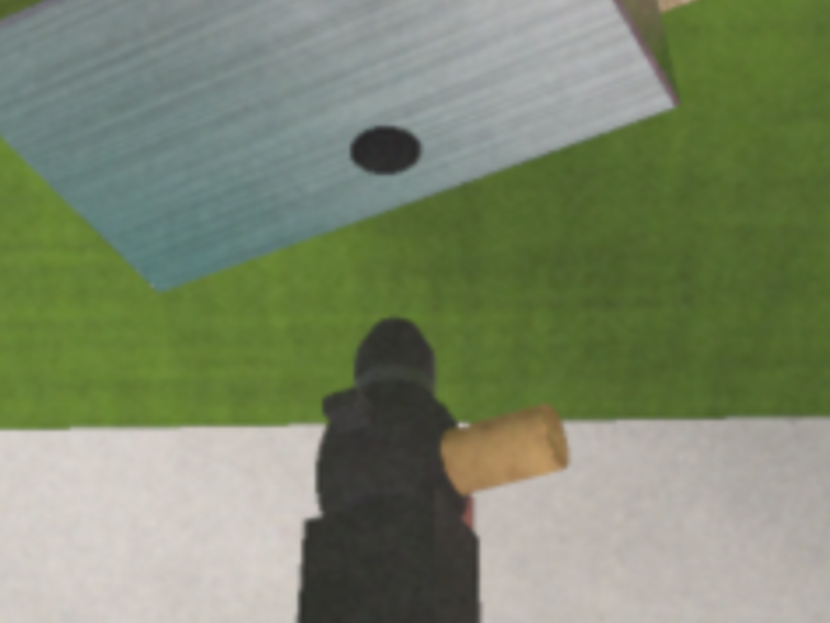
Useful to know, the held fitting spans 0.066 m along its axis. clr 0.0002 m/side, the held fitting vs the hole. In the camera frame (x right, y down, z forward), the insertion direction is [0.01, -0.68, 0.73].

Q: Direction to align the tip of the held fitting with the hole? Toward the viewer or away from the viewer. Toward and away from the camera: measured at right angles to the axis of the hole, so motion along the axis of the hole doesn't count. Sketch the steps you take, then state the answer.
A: Tip at [395, 332], hole at [385, 150]
Gap along the axis ≈ 27.0 mm
Pushed straight in, it lands at [387, 125]
Its miss has a component of 25.0 px toward the viewer
Scale that way ≈ 6.42 px/mm
Offset = 25.0 / 6.42 = 3.9 mm
Answer: Away
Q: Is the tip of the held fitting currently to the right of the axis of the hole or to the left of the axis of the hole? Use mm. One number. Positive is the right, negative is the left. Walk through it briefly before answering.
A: Tip at [395, 332], hole at [385, 150]
Gap along the axis ≈ 27.0 mm
Pushed straight in, it lands at [387, 125]
Its miss has a component of 3.1 px to the right
Scale that way ≈ 9.33 px/mm
Offset = 3.1 / 9.33 = 0.3 mm
Answer: 0.3
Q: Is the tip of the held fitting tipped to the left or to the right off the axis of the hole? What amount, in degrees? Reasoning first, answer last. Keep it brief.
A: Tip at [395, 332]
20 mm back along its center line: [391, 521]
If it were straight, that would be at [403, 524]
The difference has a component of 11.5 px to the left
At about 11.78 px/mm, that's 11.5 / 11.78 = 1.0 mm
Its rear end leans asin(1.0 / 20) = 3° that way, so its tip points to the right
Answer: Right, 3°
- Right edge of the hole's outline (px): [422, 149]
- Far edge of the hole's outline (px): [386, 175]
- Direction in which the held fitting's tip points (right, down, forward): [0.06, -0.66, 0.75]
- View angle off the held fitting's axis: 52°
